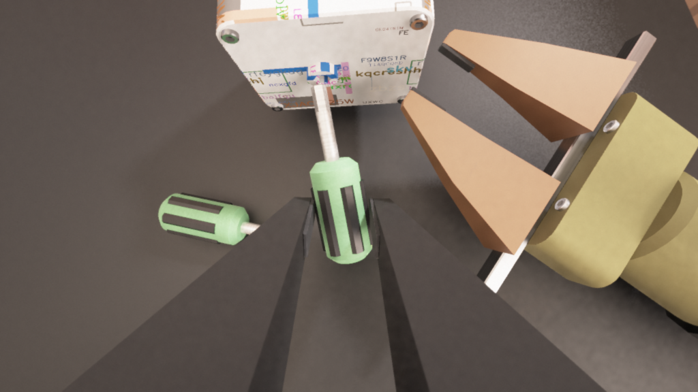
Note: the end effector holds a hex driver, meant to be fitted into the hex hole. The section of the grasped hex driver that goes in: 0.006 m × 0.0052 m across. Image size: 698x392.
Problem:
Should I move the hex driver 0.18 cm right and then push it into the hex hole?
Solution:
Not yet. Swing the hex driver's tail end 10° left and 21° closer to the camera, pivoting on its tip. Turn it 5° counterclockwise, as seen from its tail end. Then make that move, and push it straight in.
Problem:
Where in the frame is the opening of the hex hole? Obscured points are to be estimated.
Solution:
(322, 79)
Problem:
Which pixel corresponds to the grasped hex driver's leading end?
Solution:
(318, 85)
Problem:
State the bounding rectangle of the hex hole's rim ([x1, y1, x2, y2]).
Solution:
[314, 75, 330, 83]
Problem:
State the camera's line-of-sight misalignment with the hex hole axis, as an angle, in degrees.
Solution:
61°
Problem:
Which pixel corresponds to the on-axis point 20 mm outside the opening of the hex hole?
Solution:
(323, 127)
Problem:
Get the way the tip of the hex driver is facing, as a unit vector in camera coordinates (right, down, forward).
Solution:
[-0.18, -0.96, -0.21]
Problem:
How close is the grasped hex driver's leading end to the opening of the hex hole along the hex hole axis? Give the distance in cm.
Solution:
0.25 cm
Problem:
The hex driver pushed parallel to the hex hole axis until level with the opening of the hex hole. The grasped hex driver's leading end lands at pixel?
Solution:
(317, 79)
